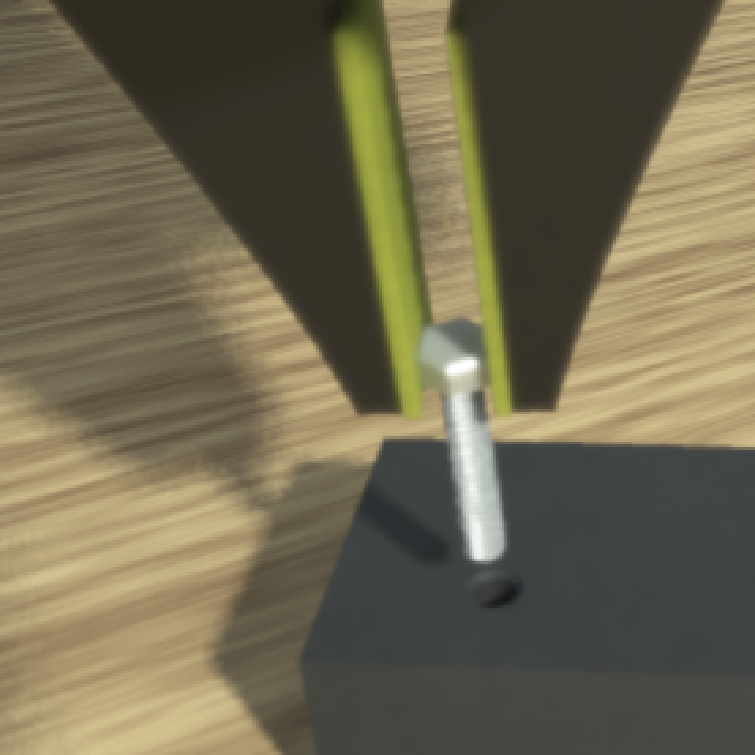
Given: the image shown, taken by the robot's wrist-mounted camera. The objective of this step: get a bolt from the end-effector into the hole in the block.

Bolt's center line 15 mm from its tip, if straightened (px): (466, 372)
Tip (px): (484, 546)
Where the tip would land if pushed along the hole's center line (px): (491, 606)

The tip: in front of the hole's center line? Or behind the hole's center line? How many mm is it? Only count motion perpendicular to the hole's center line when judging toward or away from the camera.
2 mm in front

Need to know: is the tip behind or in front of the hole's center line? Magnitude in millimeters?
2 mm in front
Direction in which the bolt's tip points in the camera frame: [0.00, 0.71, 0.71]
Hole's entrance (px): (494, 588)
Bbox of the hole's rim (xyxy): [470, 573, 517, 603]
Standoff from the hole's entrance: 6 mm

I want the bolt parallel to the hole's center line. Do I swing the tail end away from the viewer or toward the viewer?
Away

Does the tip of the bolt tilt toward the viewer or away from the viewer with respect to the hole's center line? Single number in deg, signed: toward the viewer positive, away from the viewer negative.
-11
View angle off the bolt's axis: 40°

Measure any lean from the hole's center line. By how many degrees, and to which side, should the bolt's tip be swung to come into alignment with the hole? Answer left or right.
2 degrees, left
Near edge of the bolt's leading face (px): (486, 562)
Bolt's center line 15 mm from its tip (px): (463, 400)
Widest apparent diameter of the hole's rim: 47 px
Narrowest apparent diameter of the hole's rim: 30 px
